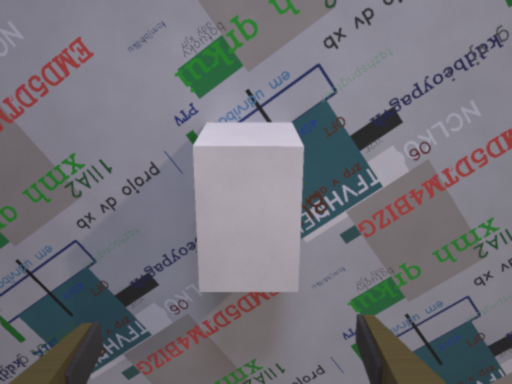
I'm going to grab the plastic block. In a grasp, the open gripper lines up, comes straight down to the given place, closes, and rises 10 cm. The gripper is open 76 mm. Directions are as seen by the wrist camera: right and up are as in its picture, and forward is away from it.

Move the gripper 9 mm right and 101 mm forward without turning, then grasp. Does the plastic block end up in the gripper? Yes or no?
No

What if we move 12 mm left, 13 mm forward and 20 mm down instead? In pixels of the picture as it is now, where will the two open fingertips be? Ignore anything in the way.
(81, 381) and (311, 375)

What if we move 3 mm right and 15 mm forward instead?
(127, 319) and (354, 312)

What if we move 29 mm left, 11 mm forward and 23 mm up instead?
(23, 253) and (257, 246)

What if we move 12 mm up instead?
(102, 295) and (355, 288)

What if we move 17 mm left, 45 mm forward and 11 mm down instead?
(99, 324) and (287, 318)

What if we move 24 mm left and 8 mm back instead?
(6, 343) and (276, 335)

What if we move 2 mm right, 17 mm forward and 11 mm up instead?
(126, 284) and (351, 277)
